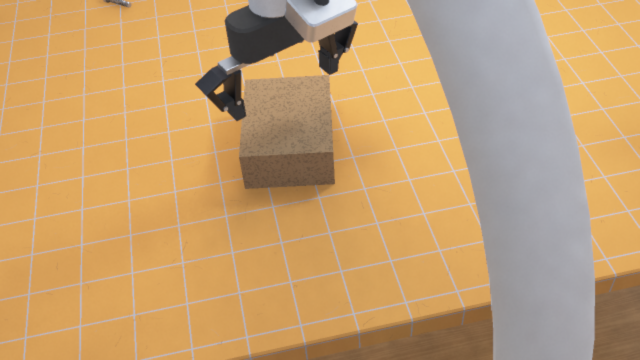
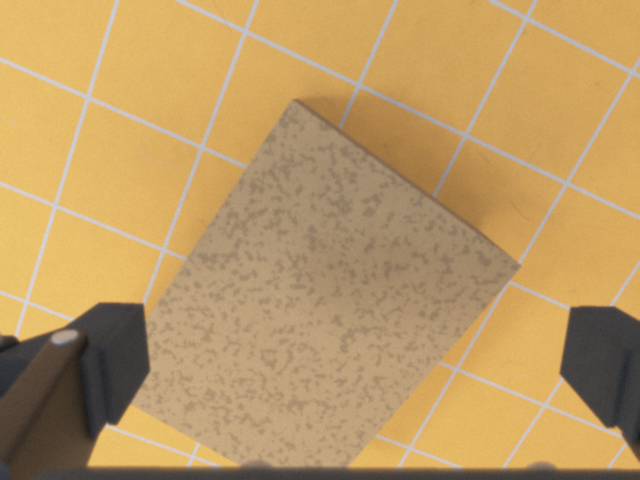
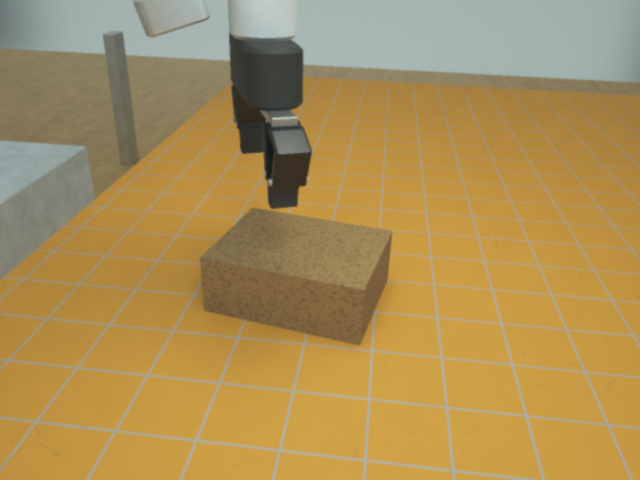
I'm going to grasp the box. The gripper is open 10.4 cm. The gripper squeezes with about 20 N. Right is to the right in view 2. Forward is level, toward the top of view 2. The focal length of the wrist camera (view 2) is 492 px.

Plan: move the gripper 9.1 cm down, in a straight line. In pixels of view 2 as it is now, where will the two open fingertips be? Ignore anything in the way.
(218, 236) and (462, 238)

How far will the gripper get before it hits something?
About 5.8 cm
